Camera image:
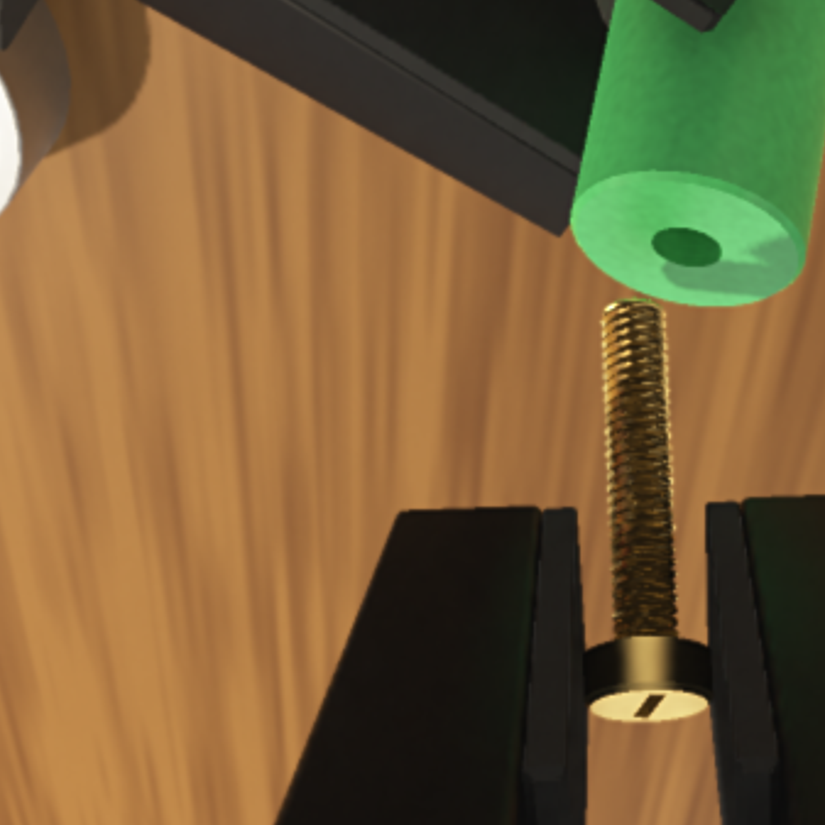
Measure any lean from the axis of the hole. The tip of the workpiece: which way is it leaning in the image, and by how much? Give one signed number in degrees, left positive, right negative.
12°

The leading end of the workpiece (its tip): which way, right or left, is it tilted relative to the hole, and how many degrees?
Left, 12°

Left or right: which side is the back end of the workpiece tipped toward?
Right

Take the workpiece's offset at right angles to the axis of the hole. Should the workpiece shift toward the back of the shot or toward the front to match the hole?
Toward the front

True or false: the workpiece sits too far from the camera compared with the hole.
True

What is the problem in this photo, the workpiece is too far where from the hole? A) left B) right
A

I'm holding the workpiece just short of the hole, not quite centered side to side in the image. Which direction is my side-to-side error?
Leftward.
